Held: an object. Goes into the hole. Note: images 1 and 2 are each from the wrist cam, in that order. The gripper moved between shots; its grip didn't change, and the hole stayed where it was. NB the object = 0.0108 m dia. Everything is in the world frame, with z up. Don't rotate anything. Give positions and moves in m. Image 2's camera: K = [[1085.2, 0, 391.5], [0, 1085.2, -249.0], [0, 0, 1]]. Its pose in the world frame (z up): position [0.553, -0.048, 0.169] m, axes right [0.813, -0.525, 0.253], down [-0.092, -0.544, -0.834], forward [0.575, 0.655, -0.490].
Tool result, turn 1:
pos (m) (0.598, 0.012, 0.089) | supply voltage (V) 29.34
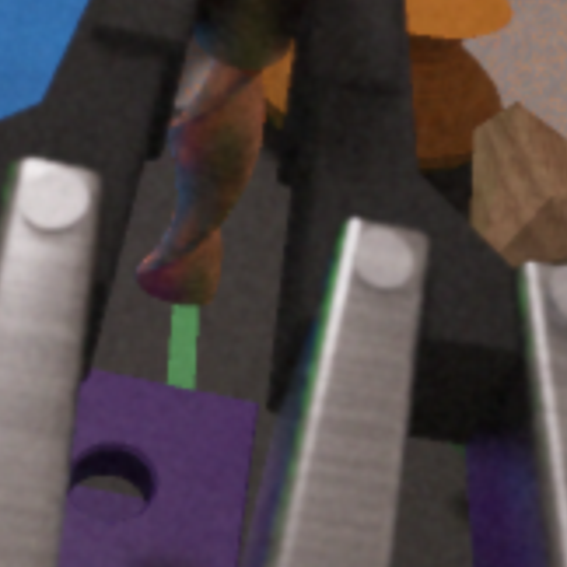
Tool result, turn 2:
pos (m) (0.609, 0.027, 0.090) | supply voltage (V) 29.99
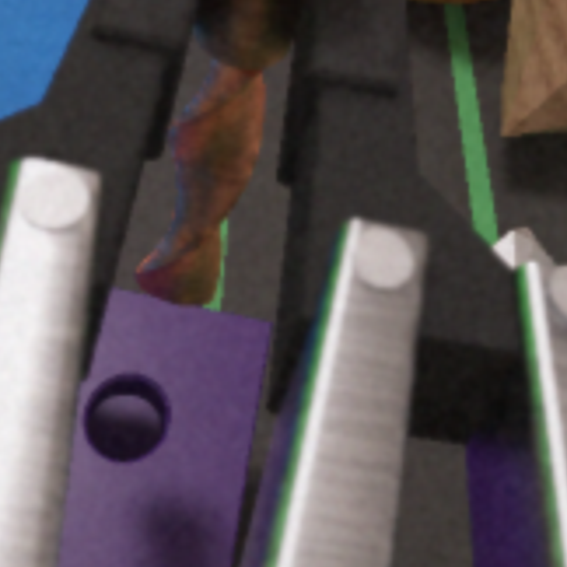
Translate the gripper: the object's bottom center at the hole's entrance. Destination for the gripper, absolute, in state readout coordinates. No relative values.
(0.606, 0.026, 0.062)
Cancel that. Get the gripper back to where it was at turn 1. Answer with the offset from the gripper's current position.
(-0.011, -0.015, -0.001)
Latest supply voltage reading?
29.99 V
